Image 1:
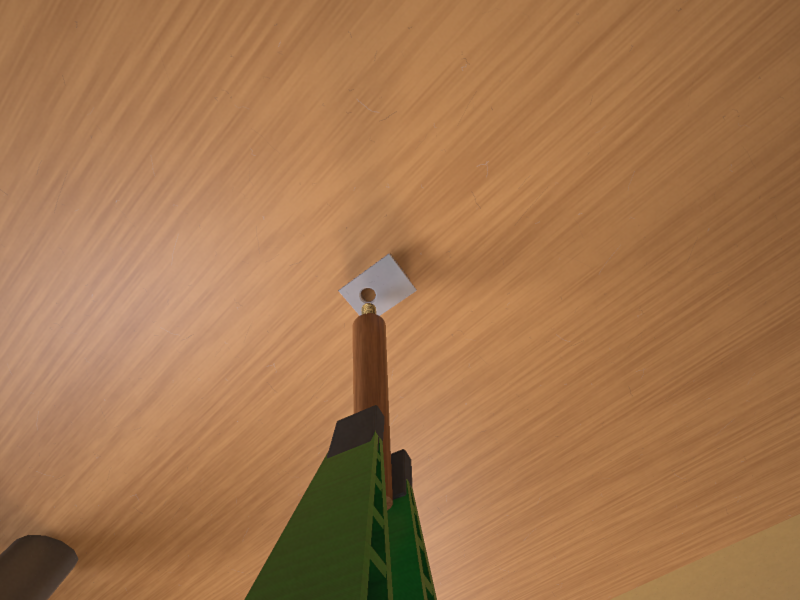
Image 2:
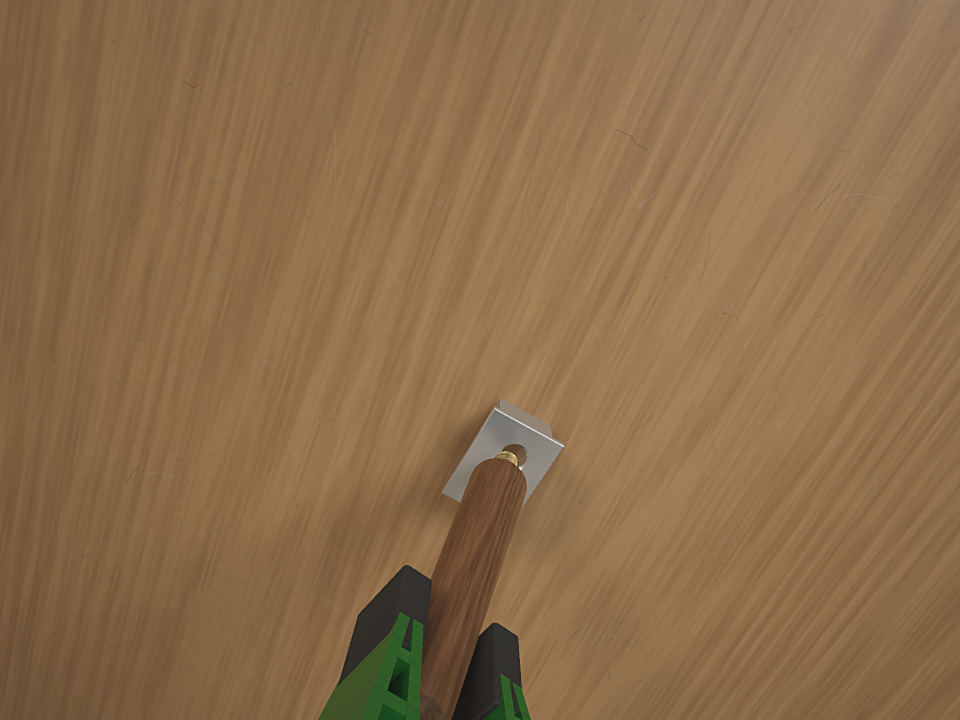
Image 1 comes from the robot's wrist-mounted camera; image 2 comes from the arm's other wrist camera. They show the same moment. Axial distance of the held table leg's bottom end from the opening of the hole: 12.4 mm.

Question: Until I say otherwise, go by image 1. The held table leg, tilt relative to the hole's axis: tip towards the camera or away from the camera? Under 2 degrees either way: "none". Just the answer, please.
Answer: towards
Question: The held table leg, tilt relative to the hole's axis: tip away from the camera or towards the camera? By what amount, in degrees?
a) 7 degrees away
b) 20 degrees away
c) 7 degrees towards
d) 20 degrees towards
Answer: c
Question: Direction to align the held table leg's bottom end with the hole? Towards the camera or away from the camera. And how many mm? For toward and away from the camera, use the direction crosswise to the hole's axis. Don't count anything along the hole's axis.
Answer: towards, 4.4 mm
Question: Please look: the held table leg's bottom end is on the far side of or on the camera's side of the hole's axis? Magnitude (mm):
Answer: far side, 4.4 mm
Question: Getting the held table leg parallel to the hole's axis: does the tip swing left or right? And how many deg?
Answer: right, 7 degrees
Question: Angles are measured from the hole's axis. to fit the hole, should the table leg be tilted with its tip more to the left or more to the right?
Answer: right
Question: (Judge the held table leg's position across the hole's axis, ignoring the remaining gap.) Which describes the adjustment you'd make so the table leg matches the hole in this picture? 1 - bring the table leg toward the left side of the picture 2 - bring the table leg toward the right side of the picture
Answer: 1
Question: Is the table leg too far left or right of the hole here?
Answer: right
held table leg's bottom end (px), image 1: [368, 308]
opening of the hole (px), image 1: [368, 295]
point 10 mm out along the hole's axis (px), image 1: [366, 300]
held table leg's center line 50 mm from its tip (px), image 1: [370, 359]
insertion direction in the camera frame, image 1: [-0.02, -0.37, 0.93]
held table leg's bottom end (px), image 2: [506, 463]
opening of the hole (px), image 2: [513, 457]
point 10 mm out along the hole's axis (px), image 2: [514, 469]
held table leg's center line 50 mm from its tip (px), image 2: [483, 525]
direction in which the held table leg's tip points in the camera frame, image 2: [0.17, -0.20, 0.96]
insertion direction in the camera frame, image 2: [0.03, -0.30, 0.95]
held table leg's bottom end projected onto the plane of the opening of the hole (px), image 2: [505, 448]
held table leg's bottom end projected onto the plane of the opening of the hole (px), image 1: [370, 301]
